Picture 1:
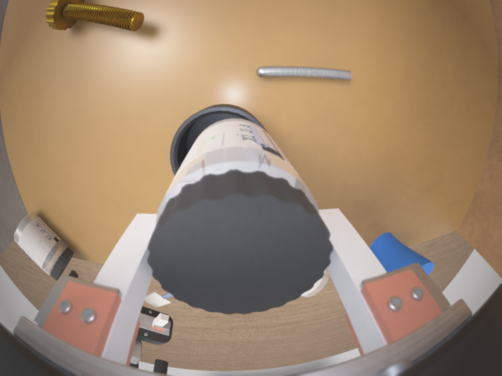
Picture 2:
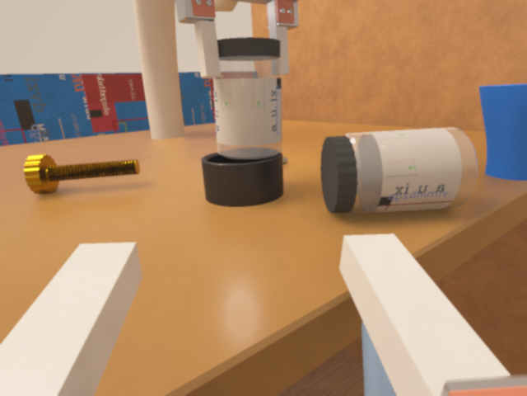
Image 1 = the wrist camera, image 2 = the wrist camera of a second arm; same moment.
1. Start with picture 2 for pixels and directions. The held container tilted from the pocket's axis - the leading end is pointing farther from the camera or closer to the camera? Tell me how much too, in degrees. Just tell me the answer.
Farther, 1°

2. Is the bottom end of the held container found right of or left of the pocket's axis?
Right

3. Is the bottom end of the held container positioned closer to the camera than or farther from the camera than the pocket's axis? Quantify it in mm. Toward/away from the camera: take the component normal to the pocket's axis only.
Farther, 4.4 mm

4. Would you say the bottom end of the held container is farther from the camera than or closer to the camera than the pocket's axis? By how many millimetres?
Farther, 4.4 mm

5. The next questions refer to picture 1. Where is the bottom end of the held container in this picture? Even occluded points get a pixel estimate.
x=234, y=160

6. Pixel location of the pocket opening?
x=221, y=160

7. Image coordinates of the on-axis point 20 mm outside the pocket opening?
x=219, y=171

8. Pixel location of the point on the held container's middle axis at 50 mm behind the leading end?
x=236, y=203

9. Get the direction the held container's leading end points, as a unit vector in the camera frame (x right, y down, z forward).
[-0.10, -0.48, 0.87]

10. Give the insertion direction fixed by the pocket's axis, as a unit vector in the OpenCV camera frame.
[-0.08, -0.45, 0.89]

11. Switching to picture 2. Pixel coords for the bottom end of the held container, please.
x=250, y=152

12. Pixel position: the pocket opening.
x=241, y=155

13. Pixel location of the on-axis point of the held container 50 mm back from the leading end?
x=248, y=92

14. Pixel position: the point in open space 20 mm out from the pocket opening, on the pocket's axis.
x=240, y=131

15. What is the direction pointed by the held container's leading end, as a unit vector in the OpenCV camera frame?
[0.02, 0.94, 0.33]

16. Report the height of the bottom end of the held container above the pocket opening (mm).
1.1 mm

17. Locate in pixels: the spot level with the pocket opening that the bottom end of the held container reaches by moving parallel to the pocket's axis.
x=250, y=154

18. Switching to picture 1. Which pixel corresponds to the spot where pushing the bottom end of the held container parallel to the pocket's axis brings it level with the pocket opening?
x=234, y=160

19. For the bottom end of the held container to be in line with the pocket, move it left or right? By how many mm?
Left, 8.4 mm

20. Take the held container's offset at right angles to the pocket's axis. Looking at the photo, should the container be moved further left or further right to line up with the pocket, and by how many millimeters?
Further left, 8.4 mm
